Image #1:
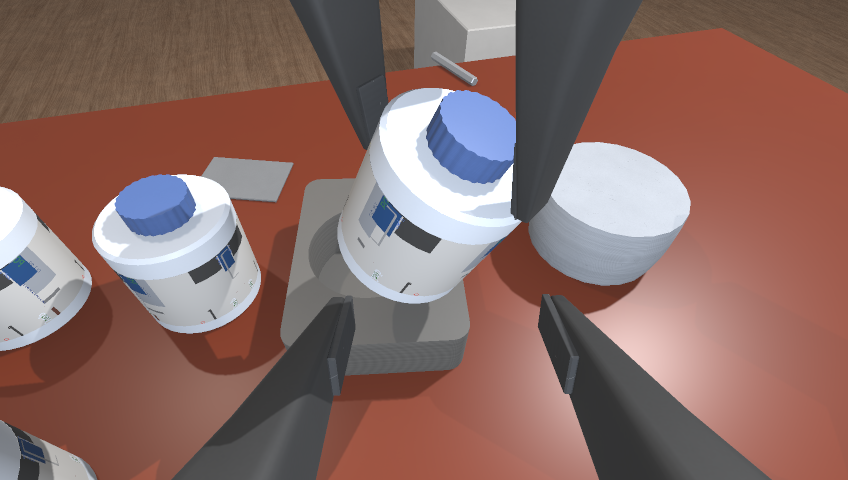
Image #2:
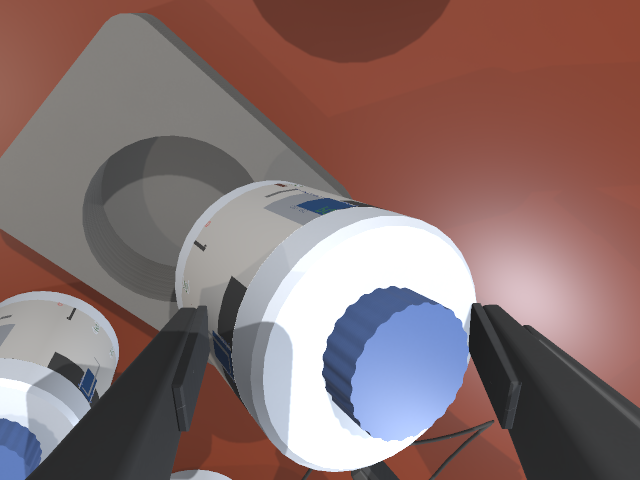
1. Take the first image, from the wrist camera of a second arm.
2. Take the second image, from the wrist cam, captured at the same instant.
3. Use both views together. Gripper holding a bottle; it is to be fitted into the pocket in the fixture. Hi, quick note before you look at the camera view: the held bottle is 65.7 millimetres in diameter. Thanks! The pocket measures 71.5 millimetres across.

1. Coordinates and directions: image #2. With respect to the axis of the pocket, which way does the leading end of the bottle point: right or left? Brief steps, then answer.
Leading end at (267,272)
50 mm back along its center line: (341,323)
If it were straight, that would be at (279,358)
The difference has a component of 60.6 px right
At about 3.69 px/mm, that's 60.6 / 3.69 = 16.4 mm
Its tail end leans asin(16.4 / 50) = 19° that way, so its leading end points left
=> left
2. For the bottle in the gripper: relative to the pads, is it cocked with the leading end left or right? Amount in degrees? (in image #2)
28° left
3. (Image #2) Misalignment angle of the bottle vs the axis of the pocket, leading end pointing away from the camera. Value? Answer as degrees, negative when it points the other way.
11
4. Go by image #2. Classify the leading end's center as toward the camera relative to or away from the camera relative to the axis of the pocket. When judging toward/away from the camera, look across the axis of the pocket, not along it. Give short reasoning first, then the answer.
Image #2: leading end at (267,272), pocket at (176,224)
Image #1: leading end at (403,242), pocket at (369,247)
Let g be the gap along the axis, d the offset away from image #2's camera, and s the offset to the right in image #2
s ≈ 34.2 mm
In image #2 it looks 9.1 mm out along the axis: 0.38 g + 0.9 d - 0.19 s = 9.1
In image #1 it looks 0.7 mm out along the axis: 0.65 g - 0.4 d - 0.64 s = 0.7
Solving: g = 36.0 mm, d = 2.1 mm
=> away
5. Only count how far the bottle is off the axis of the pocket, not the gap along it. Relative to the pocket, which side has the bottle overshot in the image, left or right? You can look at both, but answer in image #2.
Right
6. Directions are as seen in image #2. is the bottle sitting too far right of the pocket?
yes
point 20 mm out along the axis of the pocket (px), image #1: (367,224)
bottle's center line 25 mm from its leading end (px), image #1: (422,214)
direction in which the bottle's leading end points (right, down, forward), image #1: [-0.38, 0.51, 0.77]
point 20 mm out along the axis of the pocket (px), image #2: (171,244)
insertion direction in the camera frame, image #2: [-0.14, -0.39, 0.91]
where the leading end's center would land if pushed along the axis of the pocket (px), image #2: (261,233)
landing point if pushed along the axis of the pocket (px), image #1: (403,285)
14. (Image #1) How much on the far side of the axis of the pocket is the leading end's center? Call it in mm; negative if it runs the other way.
-29.1
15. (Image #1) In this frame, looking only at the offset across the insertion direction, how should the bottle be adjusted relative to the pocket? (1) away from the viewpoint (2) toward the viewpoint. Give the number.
1
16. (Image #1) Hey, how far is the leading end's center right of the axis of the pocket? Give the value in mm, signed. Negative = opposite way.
18.1
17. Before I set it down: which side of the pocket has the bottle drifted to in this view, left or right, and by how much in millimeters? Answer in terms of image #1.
Right, 18.1 millimeters
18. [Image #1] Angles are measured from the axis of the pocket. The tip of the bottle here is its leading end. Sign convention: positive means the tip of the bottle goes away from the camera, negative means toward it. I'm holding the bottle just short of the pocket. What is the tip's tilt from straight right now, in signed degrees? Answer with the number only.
10
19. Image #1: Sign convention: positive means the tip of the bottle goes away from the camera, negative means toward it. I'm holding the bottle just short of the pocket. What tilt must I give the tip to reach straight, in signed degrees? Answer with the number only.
-10
